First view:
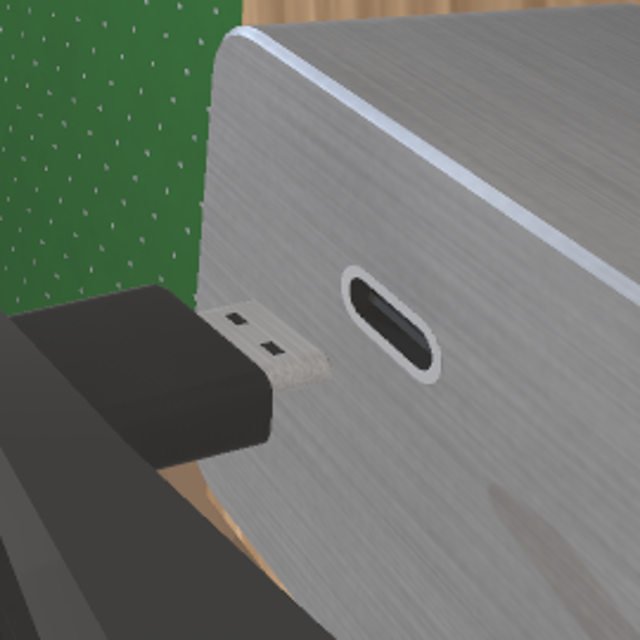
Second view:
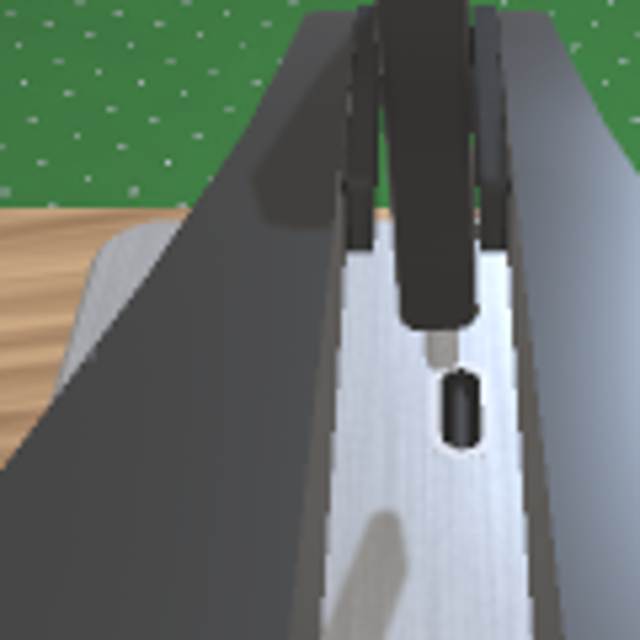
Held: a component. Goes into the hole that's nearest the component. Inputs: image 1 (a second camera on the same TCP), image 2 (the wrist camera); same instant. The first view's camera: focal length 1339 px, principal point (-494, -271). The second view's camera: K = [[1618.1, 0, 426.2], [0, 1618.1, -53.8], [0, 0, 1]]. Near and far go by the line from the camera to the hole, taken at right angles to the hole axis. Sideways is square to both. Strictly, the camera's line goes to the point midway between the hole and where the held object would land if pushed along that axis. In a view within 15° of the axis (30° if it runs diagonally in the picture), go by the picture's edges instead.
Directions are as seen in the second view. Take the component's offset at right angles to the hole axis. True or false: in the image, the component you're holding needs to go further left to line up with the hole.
False
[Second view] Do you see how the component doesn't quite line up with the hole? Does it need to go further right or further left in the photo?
It needs to go further right.
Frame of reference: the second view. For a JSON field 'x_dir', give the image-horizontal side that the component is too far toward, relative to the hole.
left
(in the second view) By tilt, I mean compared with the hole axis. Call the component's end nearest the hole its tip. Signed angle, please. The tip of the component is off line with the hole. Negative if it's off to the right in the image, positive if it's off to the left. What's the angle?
-2°
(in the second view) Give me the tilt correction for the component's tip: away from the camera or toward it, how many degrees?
Toward the camera, 9°
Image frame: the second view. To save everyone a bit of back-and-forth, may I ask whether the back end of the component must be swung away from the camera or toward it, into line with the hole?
Away
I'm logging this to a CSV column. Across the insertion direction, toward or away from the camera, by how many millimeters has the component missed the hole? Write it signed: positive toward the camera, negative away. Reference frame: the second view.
-0.9
